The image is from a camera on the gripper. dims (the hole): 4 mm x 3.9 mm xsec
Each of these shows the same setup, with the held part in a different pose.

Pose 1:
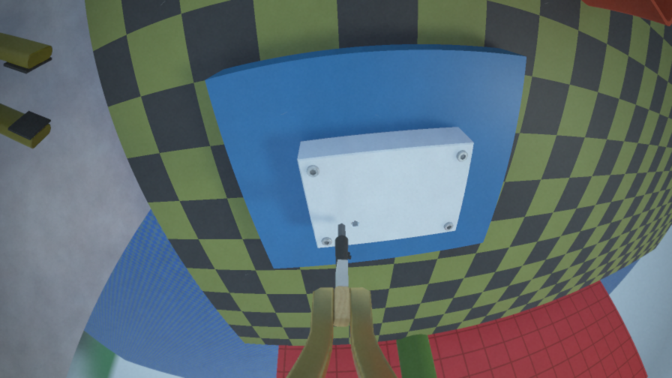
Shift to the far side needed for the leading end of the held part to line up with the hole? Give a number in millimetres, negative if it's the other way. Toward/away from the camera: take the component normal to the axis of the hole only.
3.5
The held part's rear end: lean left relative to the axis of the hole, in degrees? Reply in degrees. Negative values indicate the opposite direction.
2.6
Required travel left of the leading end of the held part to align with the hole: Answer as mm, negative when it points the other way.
-6.4
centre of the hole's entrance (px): (355, 224)
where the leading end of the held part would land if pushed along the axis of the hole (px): (341, 220)

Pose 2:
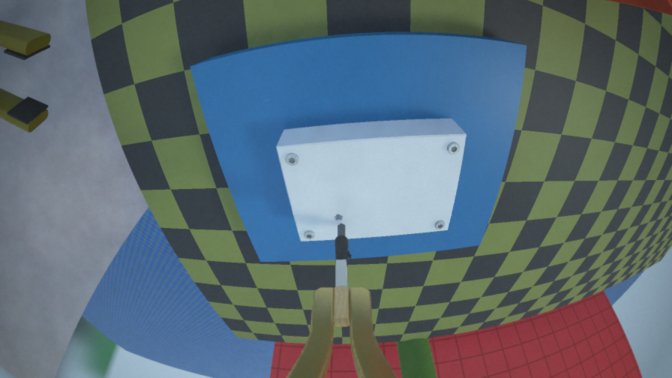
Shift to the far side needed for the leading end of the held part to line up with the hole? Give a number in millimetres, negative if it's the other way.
-3.5
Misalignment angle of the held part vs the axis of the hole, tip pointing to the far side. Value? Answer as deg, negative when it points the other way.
0.0
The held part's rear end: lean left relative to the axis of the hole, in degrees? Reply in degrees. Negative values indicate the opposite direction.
0.0
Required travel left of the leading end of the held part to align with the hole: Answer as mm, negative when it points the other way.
1.4
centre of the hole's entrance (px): (338, 217)
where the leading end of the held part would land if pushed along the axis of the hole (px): (341, 223)

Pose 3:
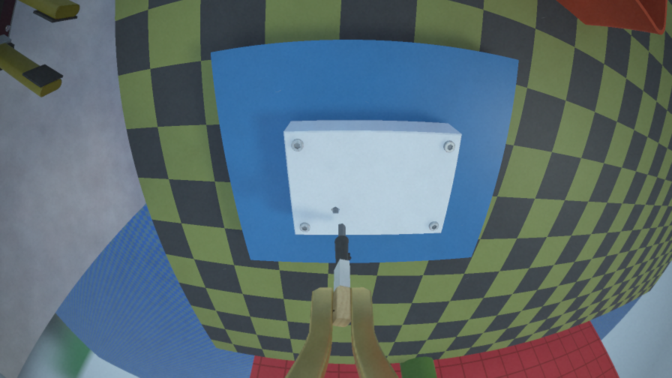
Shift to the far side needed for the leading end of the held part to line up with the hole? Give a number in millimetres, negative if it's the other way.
-5.1
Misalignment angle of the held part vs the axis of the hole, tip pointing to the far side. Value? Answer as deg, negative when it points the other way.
-6.7
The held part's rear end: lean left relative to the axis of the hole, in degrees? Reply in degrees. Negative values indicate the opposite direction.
-0.7
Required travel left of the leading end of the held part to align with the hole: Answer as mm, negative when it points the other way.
2.9
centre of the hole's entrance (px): (335, 210)
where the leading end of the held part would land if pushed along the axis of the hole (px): (341, 219)

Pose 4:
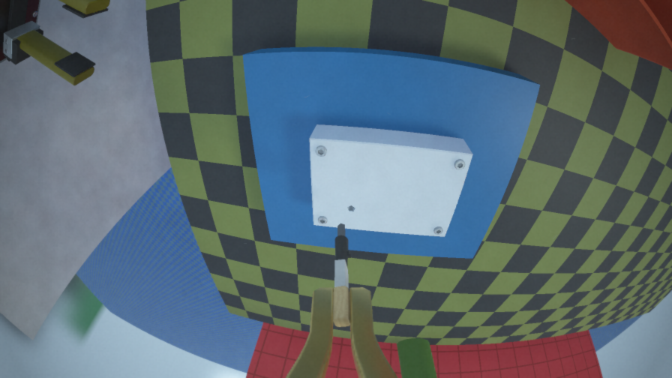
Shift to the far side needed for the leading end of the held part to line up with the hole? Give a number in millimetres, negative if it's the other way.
3.4
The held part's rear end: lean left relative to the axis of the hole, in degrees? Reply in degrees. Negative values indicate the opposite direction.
-7.2
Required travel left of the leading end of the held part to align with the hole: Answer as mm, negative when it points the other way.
-3.2
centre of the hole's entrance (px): (351, 208)
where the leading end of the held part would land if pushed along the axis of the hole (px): (345, 202)

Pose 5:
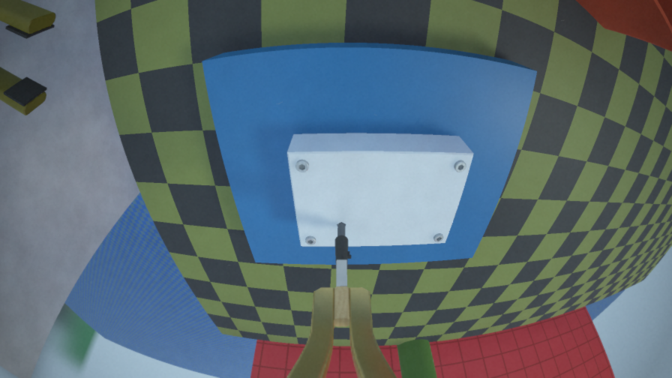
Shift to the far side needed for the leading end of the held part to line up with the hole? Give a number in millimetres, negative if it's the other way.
0.0
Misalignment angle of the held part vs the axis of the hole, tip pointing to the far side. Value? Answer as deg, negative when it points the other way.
0.0
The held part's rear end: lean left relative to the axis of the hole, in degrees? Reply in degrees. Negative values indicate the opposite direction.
0.0
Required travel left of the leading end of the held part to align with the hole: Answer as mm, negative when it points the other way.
0.0
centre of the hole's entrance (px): (341, 225)
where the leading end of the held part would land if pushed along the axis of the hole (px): (341, 225)

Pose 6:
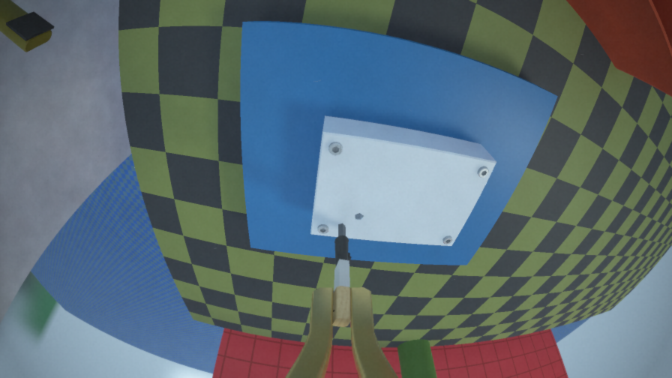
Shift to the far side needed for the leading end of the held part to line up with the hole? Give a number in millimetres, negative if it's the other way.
-5.0
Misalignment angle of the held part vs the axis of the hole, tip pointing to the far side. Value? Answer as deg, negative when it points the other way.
0.0
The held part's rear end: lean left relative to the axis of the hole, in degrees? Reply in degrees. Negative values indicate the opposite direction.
0.0
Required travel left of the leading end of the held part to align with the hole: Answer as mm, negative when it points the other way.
-7.9
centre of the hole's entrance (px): (358, 216)
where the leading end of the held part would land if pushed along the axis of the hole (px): (341, 225)

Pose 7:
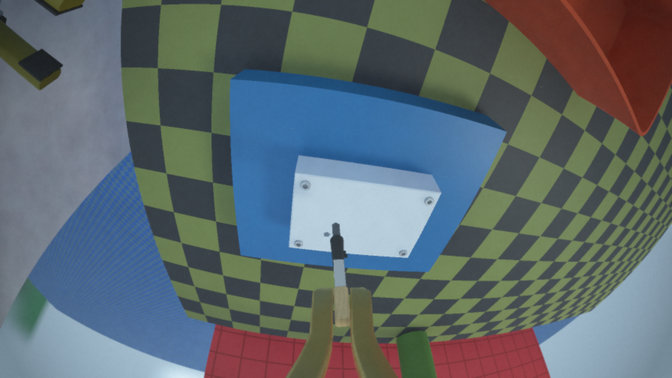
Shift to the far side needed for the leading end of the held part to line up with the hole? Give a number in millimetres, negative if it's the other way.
22.5
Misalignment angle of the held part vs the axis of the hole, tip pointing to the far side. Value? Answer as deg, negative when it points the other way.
-0.5
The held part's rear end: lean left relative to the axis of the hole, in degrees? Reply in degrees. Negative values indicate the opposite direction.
-2.1
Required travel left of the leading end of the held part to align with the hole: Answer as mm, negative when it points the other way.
4.5
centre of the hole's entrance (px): (326, 234)
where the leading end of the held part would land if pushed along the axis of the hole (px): (335, 203)

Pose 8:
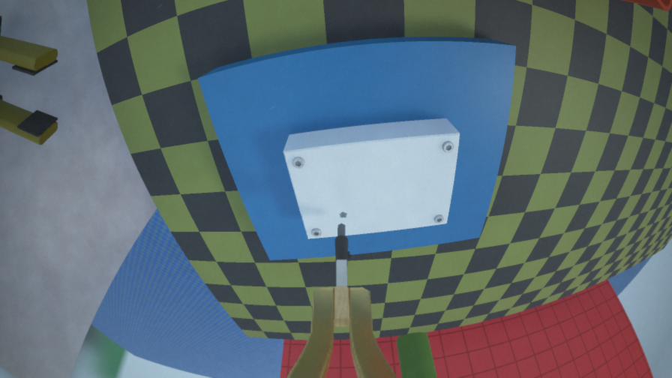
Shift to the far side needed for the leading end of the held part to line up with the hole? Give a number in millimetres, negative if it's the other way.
1.2
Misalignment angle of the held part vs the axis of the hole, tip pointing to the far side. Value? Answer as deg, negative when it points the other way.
0.4
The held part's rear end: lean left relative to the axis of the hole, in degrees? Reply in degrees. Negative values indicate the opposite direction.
0.6
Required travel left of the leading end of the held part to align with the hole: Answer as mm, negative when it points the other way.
-0.9
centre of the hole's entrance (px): (343, 215)
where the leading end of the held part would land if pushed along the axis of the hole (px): (341, 213)
